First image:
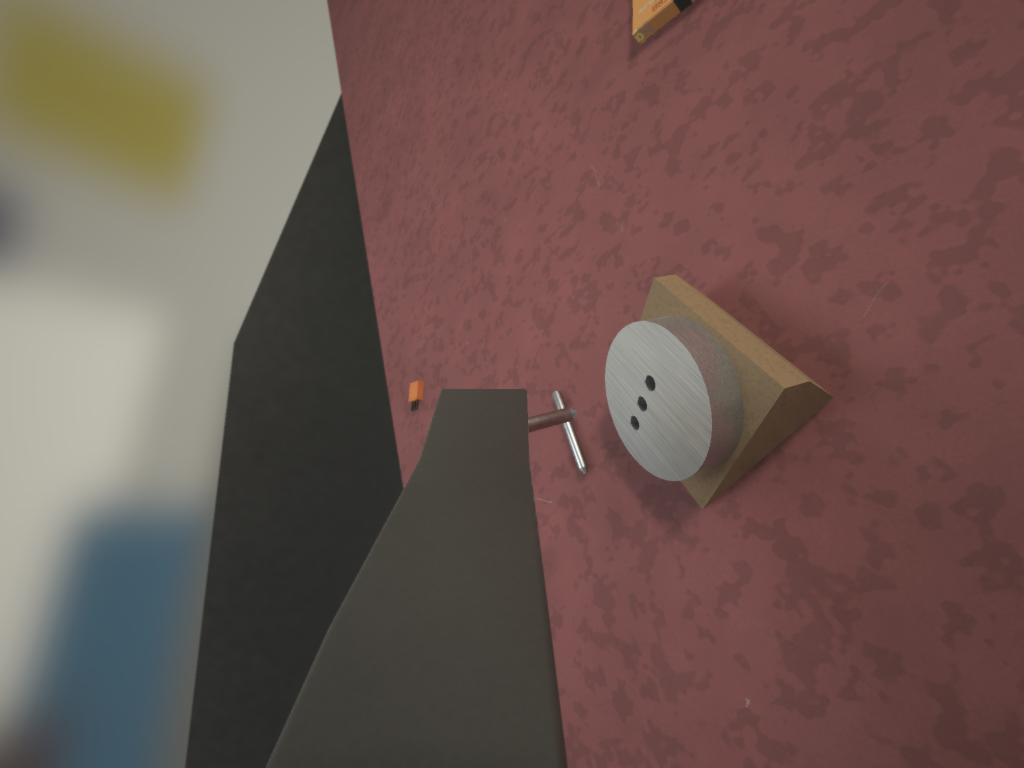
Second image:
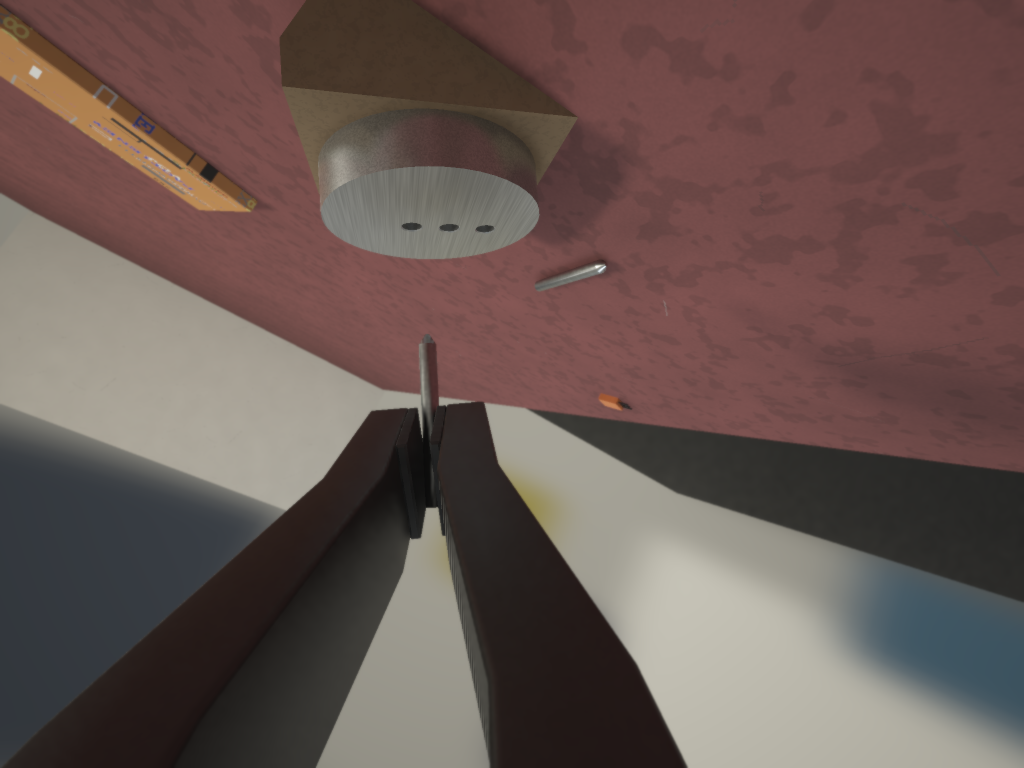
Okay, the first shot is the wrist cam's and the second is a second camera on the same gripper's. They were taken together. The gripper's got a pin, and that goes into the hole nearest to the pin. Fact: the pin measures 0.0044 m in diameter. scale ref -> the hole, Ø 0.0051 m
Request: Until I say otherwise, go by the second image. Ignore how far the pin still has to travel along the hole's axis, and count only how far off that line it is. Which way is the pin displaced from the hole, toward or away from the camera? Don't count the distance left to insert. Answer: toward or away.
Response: toward
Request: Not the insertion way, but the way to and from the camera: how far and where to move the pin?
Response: 2.5 mm farther from the camera
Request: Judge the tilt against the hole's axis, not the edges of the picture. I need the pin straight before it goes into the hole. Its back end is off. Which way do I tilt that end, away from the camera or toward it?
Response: Away from the camera.
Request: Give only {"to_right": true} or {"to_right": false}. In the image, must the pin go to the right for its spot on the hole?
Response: {"to_right": false}
